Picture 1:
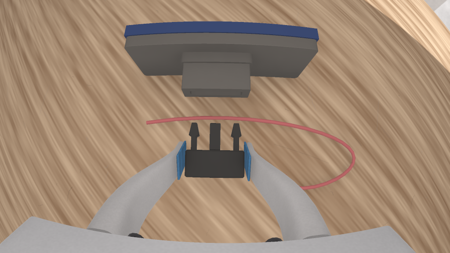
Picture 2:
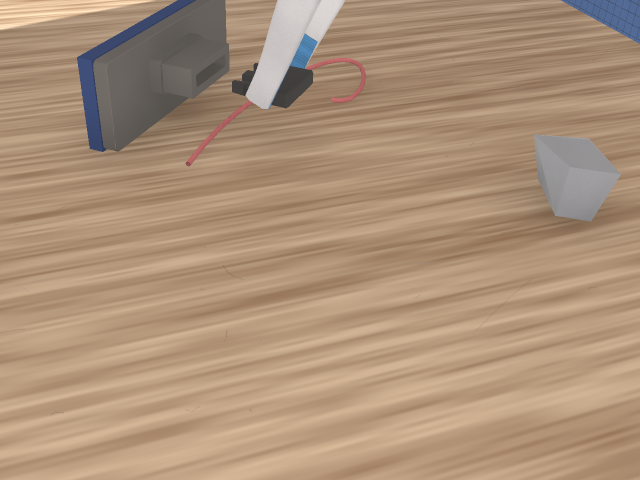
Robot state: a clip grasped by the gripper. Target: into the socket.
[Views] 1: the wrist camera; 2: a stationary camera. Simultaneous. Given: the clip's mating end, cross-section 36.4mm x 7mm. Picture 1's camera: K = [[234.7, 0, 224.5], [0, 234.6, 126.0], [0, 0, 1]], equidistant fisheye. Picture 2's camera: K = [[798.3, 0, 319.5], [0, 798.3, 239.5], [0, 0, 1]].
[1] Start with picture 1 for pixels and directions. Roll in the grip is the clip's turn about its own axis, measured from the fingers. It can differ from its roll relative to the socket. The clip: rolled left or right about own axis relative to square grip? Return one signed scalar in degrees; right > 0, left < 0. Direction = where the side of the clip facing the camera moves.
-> 0

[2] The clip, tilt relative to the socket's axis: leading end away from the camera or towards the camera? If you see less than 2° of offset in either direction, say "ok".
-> ok
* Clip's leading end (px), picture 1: (215, 123)
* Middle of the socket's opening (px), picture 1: (216, 93)
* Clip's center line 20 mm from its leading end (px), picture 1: (214, 152)
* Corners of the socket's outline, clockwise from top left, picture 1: (189, 91), (242, 91), (241, 95), (190, 94)
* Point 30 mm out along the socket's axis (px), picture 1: (215, 134)
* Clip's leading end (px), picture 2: (244, 77)
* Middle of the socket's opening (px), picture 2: (211, 70)
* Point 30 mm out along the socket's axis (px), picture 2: (255, 79)
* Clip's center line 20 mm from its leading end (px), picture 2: (274, 83)
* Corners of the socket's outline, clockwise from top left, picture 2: (195, 75), (225, 53), (225, 65), (196, 87)
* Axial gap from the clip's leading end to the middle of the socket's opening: 23 mm
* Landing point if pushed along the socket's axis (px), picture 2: (211, 70)
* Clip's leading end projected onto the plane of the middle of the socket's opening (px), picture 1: (216, 93)

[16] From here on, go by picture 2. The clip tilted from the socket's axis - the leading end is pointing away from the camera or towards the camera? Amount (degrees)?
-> 0°
